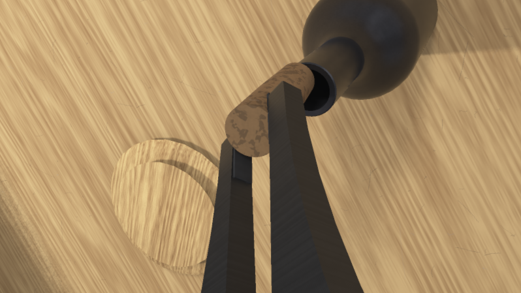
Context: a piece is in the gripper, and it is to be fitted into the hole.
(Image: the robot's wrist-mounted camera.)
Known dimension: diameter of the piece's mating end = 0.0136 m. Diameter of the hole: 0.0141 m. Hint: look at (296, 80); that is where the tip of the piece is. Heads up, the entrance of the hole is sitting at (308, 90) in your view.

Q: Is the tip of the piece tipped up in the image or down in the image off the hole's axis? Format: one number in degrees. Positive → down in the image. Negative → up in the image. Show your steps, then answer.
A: Tip at (296, 80)
30 mm back along its center line: (266, 113)
If it were straight, that would be at (262, 108)
The difference has a component of 4.6 px down in the image
At about 3.43 px/mm, that's 4.6 / 3.43 = 1.3 mm
Its rear end leans asin(1.3 / 30) = 2° that way, so its tip points up in the image
Answer: -2
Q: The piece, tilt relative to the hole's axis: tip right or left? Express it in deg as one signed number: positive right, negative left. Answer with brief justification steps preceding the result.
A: Tip at (296, 80)
30 mm back along its center line: (266, 113)
If it were straight, that would be at (262, 108)
The difference has a component of 4.5 px right
At about 3.43 px/mm, that's 4.5 / 3.43 = 1.3 mm
Its rear end leans asin(1.3 / 30) = 2° that way, so its tip points left
Answer: -2
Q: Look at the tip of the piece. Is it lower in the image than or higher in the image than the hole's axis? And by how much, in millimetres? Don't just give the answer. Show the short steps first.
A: Tip at (296, 80), hole at (308, 90)
Gap along the axis ≈ 0.5 mm
Pushed straight in, it lands at (297, 79)
Its miss has a component of 9.1 px up in the image
Scale that way ≈ 2.97 px/mm
Offset = 9.1 / 2.97 = 3.1 mm
Answer: Higher, 3.1 mm
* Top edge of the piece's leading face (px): (296, 62)
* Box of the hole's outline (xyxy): [287, 69, 329, 110]
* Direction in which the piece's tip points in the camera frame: [0.36, -0.36, 0.86]
